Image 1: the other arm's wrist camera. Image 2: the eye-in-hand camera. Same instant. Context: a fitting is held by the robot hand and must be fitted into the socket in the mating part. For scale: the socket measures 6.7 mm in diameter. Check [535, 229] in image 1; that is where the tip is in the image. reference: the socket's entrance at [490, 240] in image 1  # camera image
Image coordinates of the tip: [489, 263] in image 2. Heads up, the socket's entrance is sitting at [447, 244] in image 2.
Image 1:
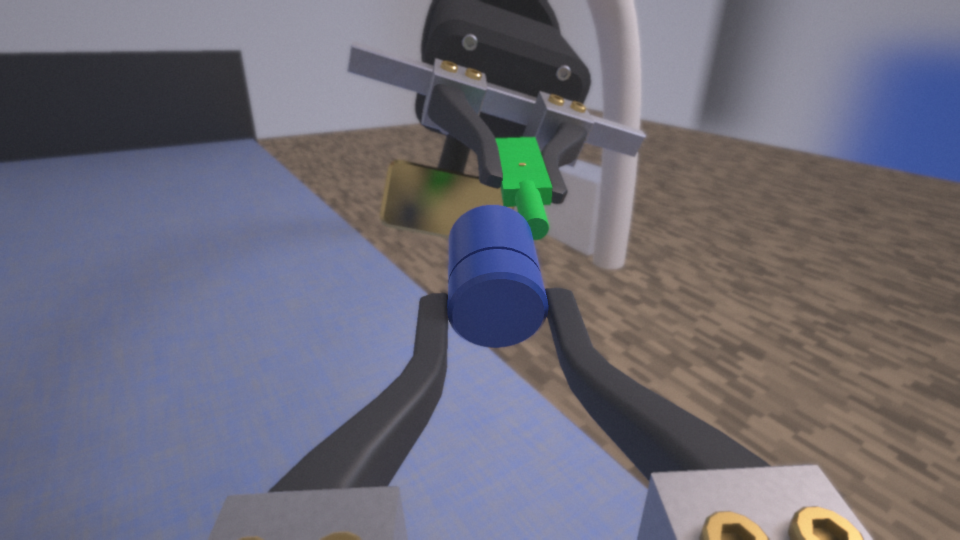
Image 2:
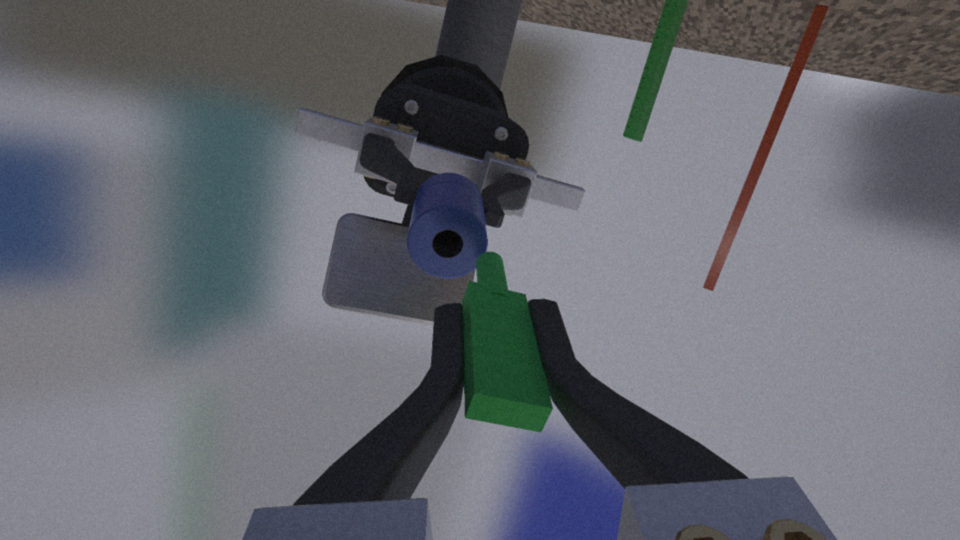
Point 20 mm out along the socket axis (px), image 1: [485, 196]
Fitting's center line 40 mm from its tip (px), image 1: [516, 154]
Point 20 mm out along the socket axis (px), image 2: [446, 290]
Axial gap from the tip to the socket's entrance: 1.9 mm
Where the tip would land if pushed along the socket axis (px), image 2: [489, 259]
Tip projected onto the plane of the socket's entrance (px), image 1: [536, 234]
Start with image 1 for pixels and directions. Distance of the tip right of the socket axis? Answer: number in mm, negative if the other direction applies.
10.0
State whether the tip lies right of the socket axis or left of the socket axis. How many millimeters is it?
Right, 10.0 mm
